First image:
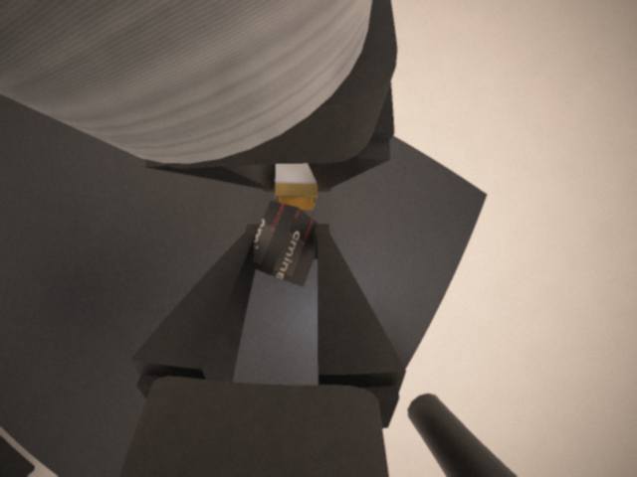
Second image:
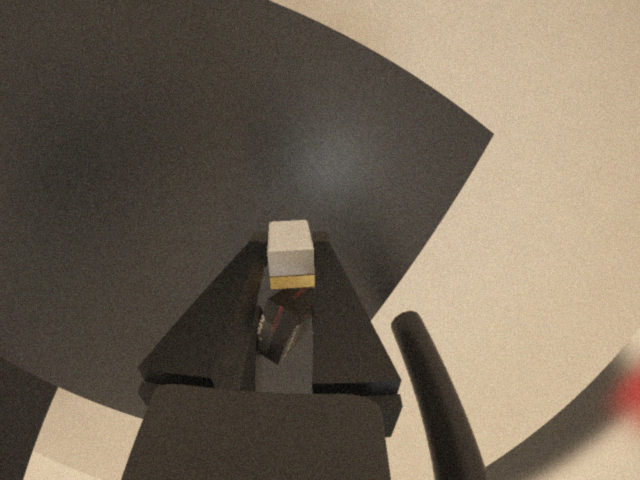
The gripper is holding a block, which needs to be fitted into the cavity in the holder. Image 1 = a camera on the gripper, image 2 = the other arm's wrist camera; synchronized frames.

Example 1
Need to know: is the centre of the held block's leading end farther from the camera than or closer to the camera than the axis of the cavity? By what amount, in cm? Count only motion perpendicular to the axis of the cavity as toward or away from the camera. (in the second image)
closer, 1.51 cm
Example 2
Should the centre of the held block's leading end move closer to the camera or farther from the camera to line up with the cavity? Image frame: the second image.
farther
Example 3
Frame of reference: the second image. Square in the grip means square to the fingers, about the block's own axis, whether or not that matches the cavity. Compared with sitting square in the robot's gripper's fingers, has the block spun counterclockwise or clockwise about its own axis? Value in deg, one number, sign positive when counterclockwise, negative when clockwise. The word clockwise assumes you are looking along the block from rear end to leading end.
26
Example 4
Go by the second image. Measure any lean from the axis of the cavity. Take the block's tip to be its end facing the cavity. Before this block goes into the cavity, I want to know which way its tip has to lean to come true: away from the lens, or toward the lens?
Toward the lens
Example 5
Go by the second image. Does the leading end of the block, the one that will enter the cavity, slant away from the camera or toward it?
away
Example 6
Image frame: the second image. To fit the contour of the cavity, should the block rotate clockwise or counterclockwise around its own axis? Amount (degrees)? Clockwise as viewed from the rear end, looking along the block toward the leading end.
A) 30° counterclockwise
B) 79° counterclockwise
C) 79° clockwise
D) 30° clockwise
D
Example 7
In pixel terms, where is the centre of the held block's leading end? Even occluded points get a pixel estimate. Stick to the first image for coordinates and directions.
(299, 215)
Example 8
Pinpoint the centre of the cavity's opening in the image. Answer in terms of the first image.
(295, 203)
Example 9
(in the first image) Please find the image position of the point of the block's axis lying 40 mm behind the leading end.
(276, 273)
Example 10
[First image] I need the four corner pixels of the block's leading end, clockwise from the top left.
(270, 200), (298, 207), (325, 229), (300, 222)
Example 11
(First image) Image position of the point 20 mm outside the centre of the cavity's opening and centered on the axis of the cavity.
(295, 232)
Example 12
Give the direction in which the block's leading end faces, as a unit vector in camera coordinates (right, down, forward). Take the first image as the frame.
[0.36, -0.92, 0.14]
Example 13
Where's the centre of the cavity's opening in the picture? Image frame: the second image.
(291, 269)
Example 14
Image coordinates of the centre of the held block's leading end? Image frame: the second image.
(296, 295)
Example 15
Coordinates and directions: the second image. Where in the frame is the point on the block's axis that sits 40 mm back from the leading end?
(279, 341)
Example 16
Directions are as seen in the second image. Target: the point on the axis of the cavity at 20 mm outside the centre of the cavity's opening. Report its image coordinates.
(292, 294)
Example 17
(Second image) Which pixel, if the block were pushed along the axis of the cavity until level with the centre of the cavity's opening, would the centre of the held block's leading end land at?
(296, 281)
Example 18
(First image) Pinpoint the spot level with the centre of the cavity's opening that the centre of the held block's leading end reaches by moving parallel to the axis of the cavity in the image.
(299, 199)
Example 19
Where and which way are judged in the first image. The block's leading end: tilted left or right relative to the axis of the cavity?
right
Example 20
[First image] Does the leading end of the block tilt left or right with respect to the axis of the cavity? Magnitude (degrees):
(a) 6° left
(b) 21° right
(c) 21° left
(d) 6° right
b
